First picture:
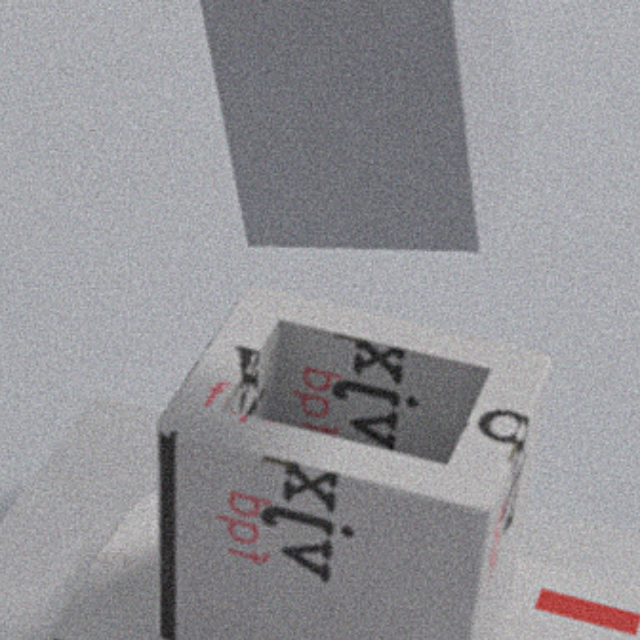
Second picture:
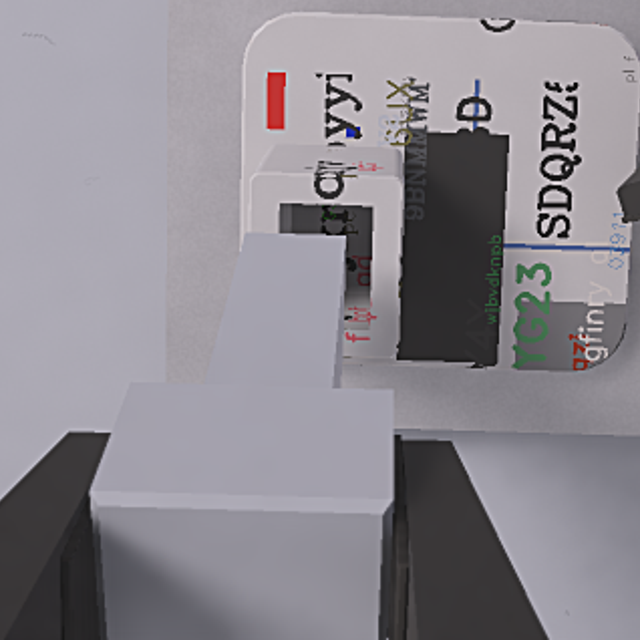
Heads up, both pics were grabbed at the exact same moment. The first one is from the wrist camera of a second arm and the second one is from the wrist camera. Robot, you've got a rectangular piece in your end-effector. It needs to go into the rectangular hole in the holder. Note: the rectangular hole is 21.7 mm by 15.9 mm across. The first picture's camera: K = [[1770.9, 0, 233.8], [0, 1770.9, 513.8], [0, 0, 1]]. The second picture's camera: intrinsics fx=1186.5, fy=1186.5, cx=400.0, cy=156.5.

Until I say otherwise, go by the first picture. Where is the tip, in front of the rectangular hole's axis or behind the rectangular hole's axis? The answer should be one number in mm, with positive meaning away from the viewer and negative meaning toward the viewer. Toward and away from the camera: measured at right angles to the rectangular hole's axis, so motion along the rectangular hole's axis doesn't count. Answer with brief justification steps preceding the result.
The first picture: tip at (386,206), rectangular hole at (359,388)
The second picture: tip at (295,295), rectangular hole at (324,267)
Let g be the gap along the axis, d the offset away from the first picture's camera, and s the offset to the right in the first picture
s ≈ 1.0 mm
In the first picture it looks 16.4 mm out along the axis: 0.8 g + 0.6 d = 16.4
In the second picture it looks -3.6 mm across the axis (right is positive): -0.91 d - 0.41 s = -3.6
Solving: g = 17.9 mm, d = 3.5 mm
Answer: +3.5
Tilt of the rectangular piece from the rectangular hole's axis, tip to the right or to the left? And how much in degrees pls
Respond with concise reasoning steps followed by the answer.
Tip at (386,206)
10 mm back along its center line: (371,102)
If it were straight, that would be at (395,104)
The difference has a component of 24.1 px to the left
At about 11.66 px/mm, that's 24.1 / 11.66 = 2.1 mm
Its rear end leans asin(2.1 / 10) = 12° that way, so its tip points to the right
Answer: Right, 12 degrees
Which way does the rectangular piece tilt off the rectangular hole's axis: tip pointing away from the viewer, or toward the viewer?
Toward
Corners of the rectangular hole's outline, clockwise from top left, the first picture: (279,319), (491,368), (447,465), (222,409)
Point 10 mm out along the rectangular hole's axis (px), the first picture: (367,300)
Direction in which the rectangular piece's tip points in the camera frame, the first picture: [0.18, 0.79, 0.59]
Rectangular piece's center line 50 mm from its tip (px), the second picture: (261,502)
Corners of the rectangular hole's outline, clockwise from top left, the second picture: (279,202), (373,206), (369,330), (276,327)
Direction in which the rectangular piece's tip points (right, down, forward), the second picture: [0.00, -0.37, 0.93]
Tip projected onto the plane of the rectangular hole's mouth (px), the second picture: (303,266)
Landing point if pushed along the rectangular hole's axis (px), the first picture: (371,367)
